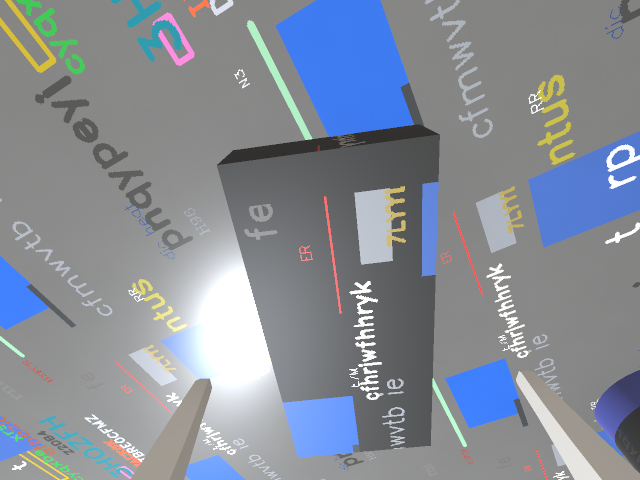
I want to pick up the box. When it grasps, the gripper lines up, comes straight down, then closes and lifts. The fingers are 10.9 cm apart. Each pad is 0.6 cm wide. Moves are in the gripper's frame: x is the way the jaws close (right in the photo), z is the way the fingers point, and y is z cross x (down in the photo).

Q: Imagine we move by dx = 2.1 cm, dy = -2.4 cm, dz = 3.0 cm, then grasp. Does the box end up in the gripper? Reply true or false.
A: false
